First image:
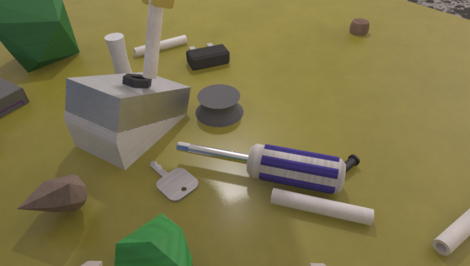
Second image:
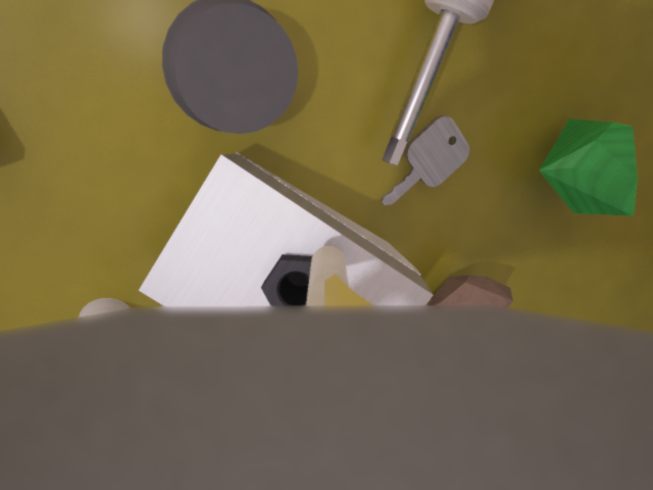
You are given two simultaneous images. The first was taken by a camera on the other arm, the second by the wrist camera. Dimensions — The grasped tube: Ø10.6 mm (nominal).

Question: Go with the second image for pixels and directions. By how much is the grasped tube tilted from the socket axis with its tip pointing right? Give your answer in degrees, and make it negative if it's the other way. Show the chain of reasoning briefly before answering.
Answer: Tip at x=328, y=262
10 mm back along its center line: x=328, y=271
If it were straight, that would be at x=328, y=270
The difference has a component of 0.6 px right
At about 3.38 px/mm, that's 0.6 / 3.38 = 0.2 mm
Its tail end leans asin(0.2 / 10) = 1° that way, so its tip points left
=> -1
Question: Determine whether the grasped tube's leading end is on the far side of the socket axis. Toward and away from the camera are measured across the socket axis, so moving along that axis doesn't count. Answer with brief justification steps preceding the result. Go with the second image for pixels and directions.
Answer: The second image: tip at x=328, y=262, socket at x=296, y=290
The first image: tip at x=149, y=77, socket at x=137, y=76
Let g be the gap along the axis, d the offset away from the second image's camera, and s the offset to the right in the second image
s ≈ 8.7 mm
In the second image it looks -11.0 mm out along the axis: 0.31 g + 0.95 d - 0.09 s = -11.0
In the first image it looks 1.1 mm out along the axis: 0.98 g + 0.07 d - 0.21 s = 1.1
Solving: g = 3.8 mm, d = -12.0 mm
=> no
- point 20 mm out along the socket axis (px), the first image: x=140, y=52
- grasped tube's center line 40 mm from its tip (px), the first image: x=154, y=24
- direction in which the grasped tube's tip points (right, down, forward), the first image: [-0.17, 0.92, 0.35]
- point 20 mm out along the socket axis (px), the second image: x=291, y=311
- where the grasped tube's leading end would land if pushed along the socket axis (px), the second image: x=328, y=259
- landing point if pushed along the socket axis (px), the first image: x=149, y=81
